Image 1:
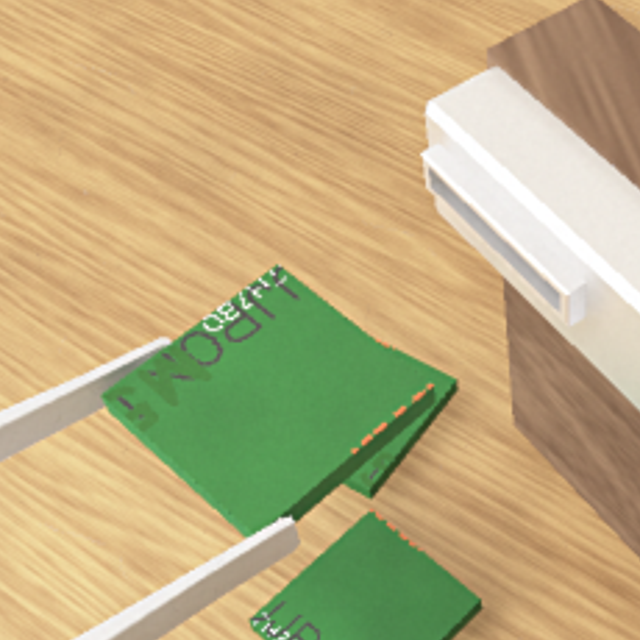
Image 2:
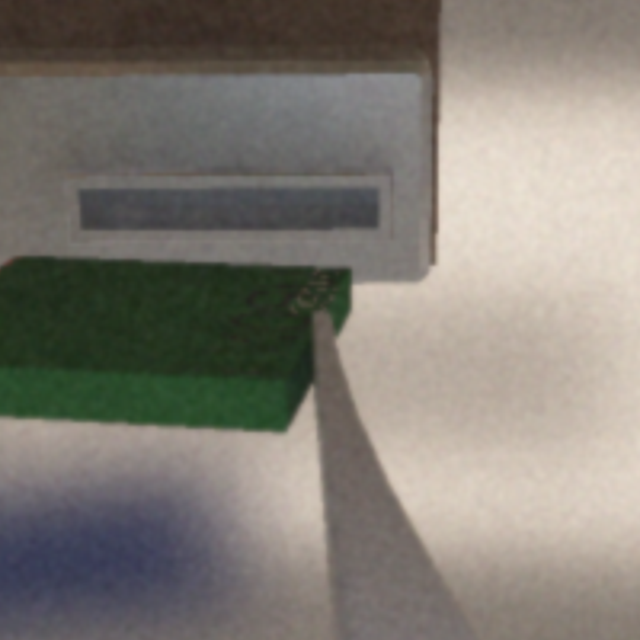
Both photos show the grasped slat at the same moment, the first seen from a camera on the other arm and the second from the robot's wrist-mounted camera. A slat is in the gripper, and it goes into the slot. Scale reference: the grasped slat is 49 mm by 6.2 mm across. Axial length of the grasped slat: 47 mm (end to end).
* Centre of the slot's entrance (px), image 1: (492, 238)
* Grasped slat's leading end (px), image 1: (355, 330)
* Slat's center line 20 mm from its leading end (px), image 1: (283, 388)
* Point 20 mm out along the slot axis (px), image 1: (420, 281)
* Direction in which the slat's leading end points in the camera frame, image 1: [0.66, -0.58, 0.48]
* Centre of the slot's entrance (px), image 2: (228, 209)
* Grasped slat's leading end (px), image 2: (182, 282)
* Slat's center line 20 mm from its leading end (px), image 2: (141, 324)
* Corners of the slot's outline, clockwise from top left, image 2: (78, 188), (378, 187), (378, 229), (80, 230)
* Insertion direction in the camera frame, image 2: [0.02, -0.33, 0.95]
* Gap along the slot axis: 39.2 mm
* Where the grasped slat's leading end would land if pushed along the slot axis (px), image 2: (208, 216)
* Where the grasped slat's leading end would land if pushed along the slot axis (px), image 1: (501, 243)
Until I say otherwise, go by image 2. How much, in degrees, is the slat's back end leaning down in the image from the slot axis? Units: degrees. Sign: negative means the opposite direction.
0
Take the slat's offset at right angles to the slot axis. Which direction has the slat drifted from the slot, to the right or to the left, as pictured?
It has drifted to the left.
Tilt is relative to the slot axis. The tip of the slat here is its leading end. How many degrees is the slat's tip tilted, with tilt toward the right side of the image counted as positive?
9°
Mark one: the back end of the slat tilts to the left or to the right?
left
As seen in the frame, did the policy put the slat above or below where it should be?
Below
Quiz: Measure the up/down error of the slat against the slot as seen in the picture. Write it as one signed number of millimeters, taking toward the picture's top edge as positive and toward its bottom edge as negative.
-1.3 mm
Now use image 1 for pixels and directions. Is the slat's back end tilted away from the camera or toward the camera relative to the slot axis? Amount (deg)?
Toward, 5°
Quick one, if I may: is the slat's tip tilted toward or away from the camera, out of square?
Away
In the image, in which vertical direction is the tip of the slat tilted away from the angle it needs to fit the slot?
Up
